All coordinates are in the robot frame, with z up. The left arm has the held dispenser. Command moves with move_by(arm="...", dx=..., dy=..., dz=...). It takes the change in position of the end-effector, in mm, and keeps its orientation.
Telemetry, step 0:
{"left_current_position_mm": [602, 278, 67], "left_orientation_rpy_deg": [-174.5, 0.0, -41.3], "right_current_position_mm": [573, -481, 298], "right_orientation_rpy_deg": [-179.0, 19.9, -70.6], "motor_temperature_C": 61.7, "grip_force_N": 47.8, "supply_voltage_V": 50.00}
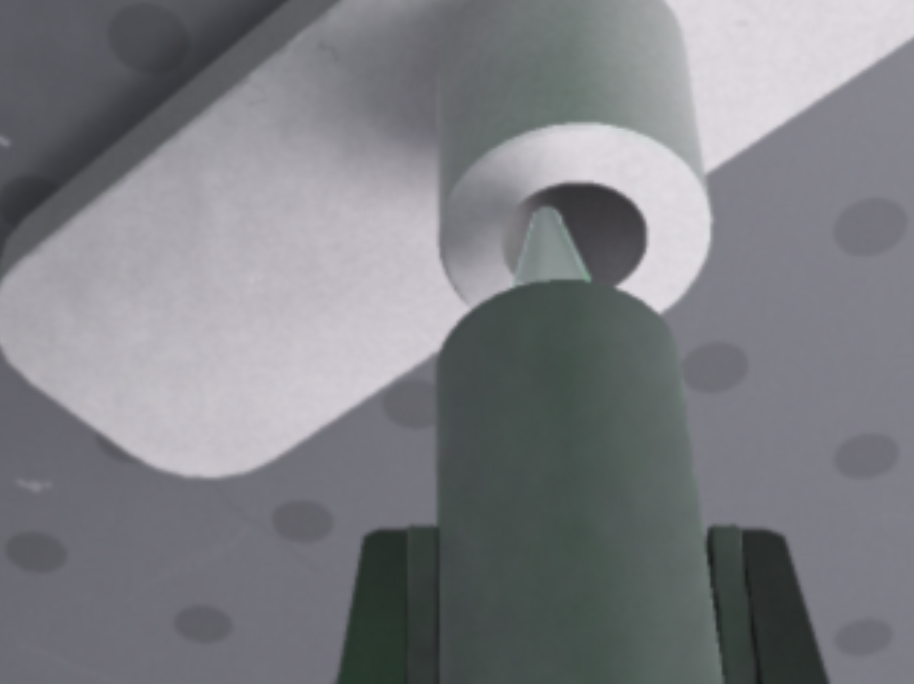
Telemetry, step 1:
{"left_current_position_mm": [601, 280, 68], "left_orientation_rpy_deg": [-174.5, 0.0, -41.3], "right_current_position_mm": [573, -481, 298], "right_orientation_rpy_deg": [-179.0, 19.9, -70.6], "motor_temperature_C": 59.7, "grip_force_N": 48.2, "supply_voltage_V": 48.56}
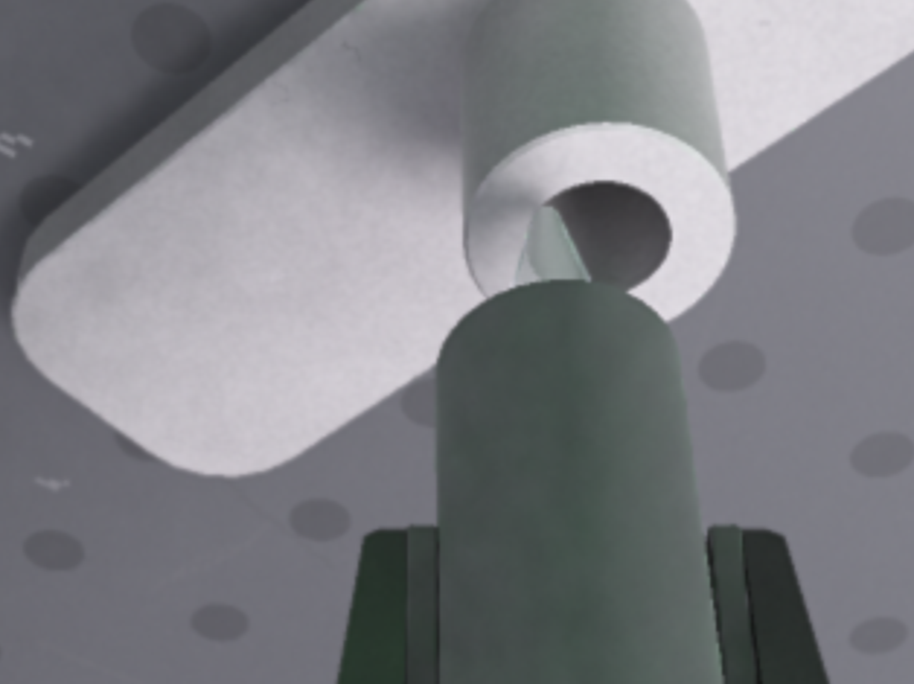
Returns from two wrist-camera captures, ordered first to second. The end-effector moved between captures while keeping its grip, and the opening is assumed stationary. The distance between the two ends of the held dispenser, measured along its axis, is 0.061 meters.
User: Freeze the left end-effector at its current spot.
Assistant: move_by(arm="left", dx=0, dy=0, dz=0)

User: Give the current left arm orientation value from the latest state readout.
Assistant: [-174.5, 0.0, -41.3]
